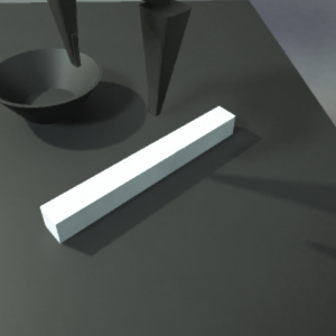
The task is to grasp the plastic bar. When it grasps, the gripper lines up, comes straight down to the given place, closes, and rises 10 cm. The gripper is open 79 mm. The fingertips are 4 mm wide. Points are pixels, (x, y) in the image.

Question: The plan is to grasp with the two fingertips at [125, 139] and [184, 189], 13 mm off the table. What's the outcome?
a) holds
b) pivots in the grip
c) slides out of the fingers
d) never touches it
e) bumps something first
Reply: a
